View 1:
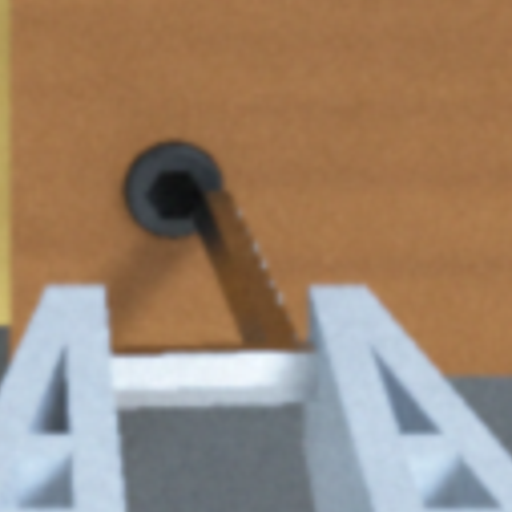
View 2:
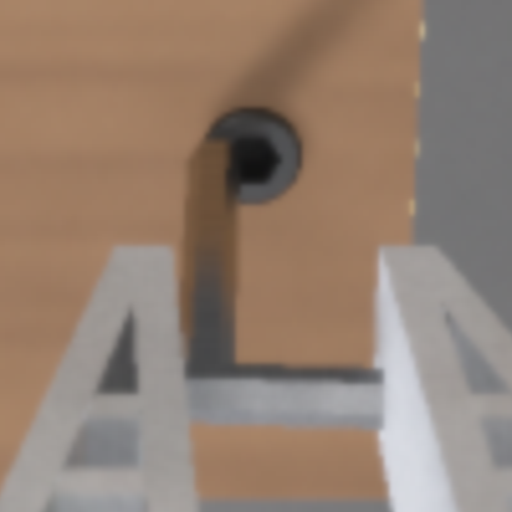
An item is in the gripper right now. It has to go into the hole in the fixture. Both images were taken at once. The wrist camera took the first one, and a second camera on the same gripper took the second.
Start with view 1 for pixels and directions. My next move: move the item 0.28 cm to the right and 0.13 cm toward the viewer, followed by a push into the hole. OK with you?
No. That move goes the wrong way. Tilt the item's back end 5° to the left and 4° away from the viewer, pivoting on its tip. Move the item 0.28 cm to the left and 0.13 cm toward the viewer. Then guide it straight in.
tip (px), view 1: (214, 211)
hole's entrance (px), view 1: (174, 194)
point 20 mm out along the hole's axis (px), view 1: (191, 306)
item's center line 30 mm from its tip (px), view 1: (278, 356)
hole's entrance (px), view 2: (252, 160)
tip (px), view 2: (214, 158)
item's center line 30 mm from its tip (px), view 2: (204, 370)
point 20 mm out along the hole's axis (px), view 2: (270, 273)
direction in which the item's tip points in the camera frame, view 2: [0.07, -0.41, 0.91]
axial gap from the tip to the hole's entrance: 0.14 cm
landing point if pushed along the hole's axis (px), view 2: (213, 151)
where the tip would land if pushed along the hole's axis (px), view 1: (213, 204)
